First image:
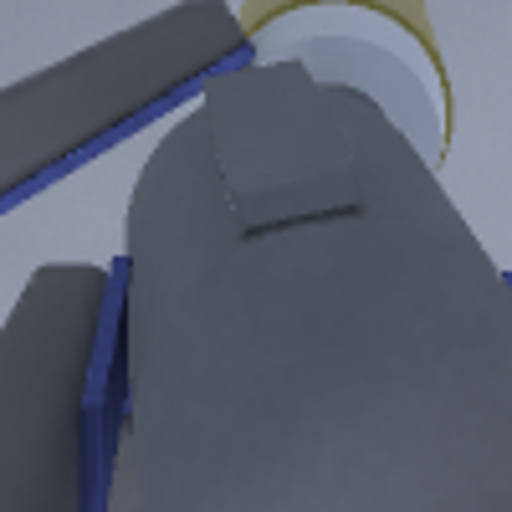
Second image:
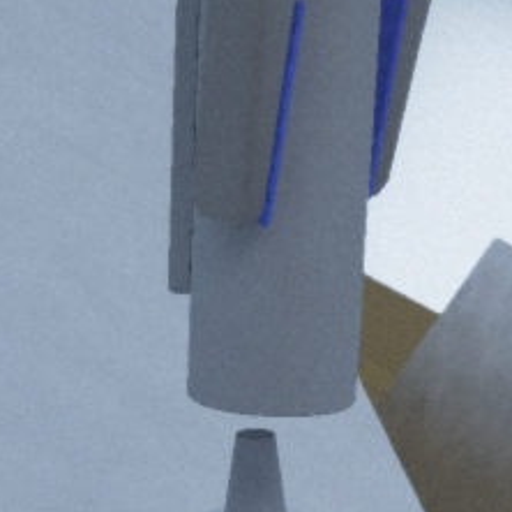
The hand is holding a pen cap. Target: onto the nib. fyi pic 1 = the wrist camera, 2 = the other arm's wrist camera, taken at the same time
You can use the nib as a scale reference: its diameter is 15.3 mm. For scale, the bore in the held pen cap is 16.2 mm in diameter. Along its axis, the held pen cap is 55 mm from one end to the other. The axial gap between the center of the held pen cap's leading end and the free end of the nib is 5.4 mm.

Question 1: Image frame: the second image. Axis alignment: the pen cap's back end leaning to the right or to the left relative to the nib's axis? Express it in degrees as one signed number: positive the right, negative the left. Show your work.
Leading end at (271, 398)
20 mm back along its center line: (279, 216)
If it were straight, that would be at (272, 217)
The difference has a component of 7.6 px to the right
At about 9.31 px/mm, that's 7.6 / 9.31 = 0.8 mm
Its back end leans asin(0.8 / 20) = 2° that way, so its leading end points to the left
So: 2
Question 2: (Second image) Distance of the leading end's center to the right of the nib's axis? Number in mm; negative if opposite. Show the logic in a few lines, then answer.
Leading end at (271, 398), nib at (255, 433)
Gap along the axis ≈ 5.4 mm
Pushed straight on, it lands at (270, 445)
Its miss has a component of 15.4 px to the right
Scale that way ≈ 8.8 px/mm
Offset = 15.4 / 8.8 = 1.8 mm
So: 1.8
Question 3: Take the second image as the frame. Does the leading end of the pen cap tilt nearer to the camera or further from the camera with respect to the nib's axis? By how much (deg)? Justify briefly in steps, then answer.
Leading end at (271, 398)
20 mm back along its center line: (279, 216)
If it were straight, that would be at (272, 217)
The difference has a component of 1.5 px further from the camera
At about 1.48 px/mm, that's 1.5 / 1.48 = 1.0 mm
Its back end leans asin(1.0 / 20) = 3° that way, so its leading end points nearer to the camera
So: 3° nearer
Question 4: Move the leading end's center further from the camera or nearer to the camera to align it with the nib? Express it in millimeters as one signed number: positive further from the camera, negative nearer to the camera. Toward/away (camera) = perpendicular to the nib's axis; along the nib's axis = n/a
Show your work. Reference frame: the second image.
Leading end at (271, 398), nib at (255, 433)
Gap along the axis ≈ 5.4 mm
Pushed straight on, it lands at (270, 445)
Its miss has a component of 11.3 px nearer to the camera
Scale that way ≈ 2.58 px/mm
Offset = 11.3 / 2.58 = 4.4 mm
So: 4.4
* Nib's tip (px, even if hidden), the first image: (332, 165)
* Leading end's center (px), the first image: (284, 240)
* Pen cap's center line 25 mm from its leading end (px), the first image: (308, 314)
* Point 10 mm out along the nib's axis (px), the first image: (331, 186)
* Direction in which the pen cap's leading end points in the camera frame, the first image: [-0.04, -0.13, 0.99]
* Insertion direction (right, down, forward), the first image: [0.02, -0.12, 0.99]
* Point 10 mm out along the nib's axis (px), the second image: (255, 348)
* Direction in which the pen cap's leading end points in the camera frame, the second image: [-0.04, 0.96, 0.27]
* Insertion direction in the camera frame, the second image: [0.00, 0.95, 0.32]
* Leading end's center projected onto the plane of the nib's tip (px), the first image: (285, 227)
